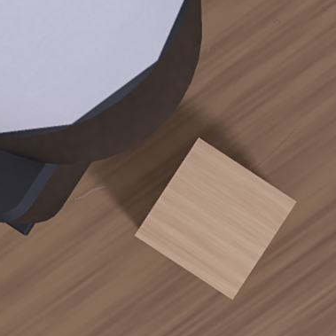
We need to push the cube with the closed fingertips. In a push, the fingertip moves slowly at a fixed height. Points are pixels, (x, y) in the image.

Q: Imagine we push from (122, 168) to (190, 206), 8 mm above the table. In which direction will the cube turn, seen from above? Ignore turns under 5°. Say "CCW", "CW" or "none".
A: none
